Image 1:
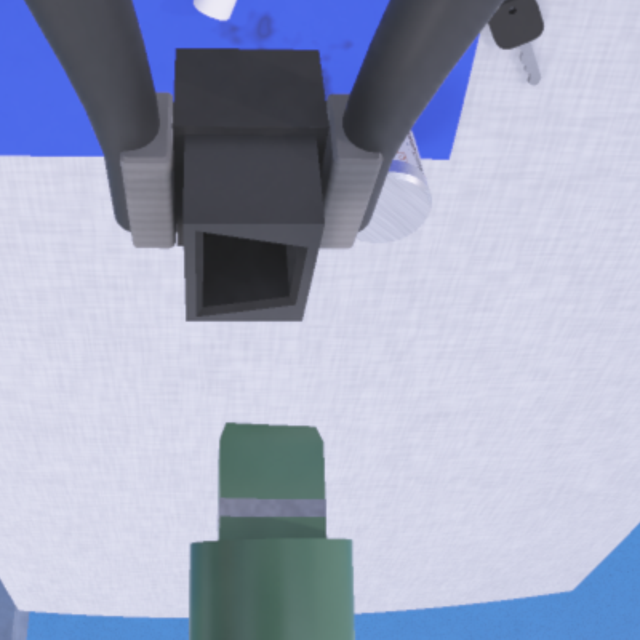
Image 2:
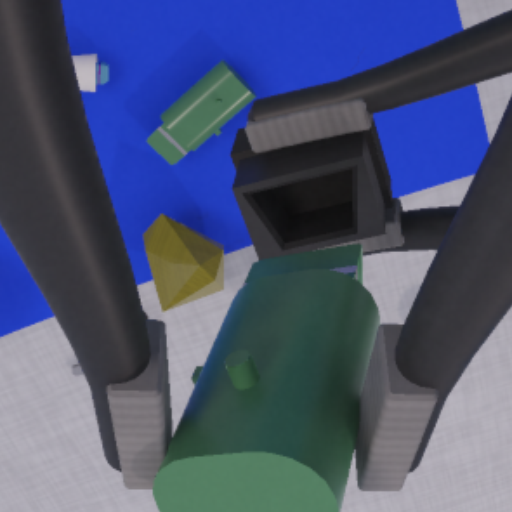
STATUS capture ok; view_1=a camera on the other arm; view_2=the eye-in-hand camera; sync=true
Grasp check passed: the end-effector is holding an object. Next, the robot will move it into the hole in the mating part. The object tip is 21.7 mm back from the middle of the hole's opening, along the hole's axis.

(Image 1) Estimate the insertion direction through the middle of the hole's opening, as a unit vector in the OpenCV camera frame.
[0.00, -0.80, 0.60]
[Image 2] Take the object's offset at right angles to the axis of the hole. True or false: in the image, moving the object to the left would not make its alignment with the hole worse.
True
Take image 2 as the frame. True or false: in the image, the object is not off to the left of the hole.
True
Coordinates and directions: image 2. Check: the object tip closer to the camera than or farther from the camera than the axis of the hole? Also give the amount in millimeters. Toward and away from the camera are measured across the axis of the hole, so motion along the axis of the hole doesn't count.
1 mm farther
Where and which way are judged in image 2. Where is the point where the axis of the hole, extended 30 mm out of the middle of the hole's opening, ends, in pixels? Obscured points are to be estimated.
[300, 299]
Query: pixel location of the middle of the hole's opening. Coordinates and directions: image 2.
[309, 210]
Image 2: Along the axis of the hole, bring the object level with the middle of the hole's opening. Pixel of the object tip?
[322, 214]
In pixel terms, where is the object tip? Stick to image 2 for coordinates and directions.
[318, 276]
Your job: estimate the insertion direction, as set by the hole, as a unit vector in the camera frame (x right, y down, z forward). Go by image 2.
[0.09, -0.67, 0.73]
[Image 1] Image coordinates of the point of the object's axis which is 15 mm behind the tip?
[269, 570]
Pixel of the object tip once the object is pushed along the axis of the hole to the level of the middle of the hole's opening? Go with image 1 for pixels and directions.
[261, 269]
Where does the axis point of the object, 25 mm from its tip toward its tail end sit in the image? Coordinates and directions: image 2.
[287, 372]
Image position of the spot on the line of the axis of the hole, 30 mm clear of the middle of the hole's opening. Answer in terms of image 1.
[255, 513]
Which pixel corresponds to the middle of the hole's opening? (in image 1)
[248, 278]
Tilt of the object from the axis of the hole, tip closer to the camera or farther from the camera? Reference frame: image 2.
closer
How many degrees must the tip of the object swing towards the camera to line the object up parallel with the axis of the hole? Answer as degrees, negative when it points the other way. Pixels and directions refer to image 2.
-3
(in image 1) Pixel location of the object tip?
[267, 436]
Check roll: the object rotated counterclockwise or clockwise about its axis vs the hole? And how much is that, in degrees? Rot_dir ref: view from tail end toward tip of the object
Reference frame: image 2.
0°
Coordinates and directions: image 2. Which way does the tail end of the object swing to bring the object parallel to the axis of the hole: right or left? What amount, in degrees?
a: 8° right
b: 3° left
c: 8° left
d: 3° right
a
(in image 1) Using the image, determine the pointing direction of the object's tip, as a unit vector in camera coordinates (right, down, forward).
[0.00, -0.88, 0.48]
